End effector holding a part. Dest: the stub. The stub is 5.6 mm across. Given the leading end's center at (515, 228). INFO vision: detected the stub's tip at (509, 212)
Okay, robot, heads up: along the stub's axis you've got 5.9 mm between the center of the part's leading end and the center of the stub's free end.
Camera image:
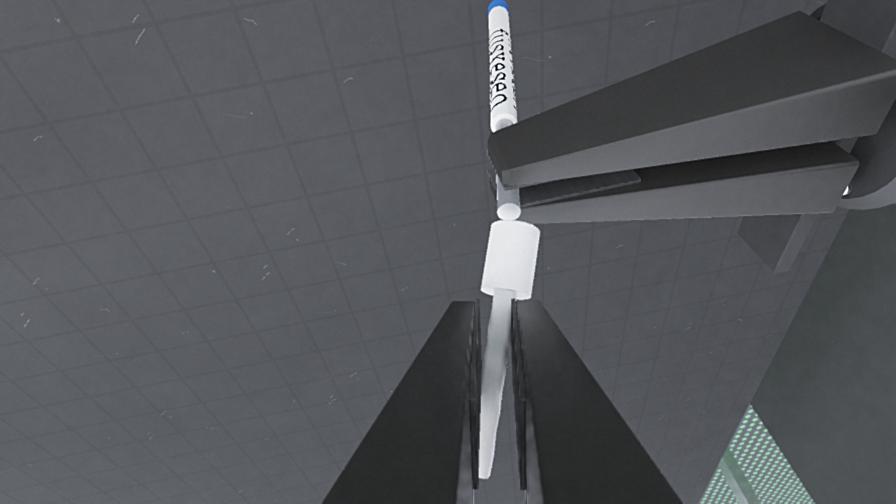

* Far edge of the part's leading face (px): (518, 235)
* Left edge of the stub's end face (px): (497, 212)
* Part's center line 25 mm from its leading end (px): (499, 331)
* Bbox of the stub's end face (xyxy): [497, 203, 520, 220]
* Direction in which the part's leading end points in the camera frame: [0.18, -0.95, 0.24]
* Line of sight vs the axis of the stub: 41°
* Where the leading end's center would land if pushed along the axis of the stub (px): (514, 211)
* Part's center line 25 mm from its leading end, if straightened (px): (521, 310)
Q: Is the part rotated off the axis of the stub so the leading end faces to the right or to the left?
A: Right
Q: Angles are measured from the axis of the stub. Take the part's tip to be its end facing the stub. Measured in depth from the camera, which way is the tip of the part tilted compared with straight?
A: Toward the camera
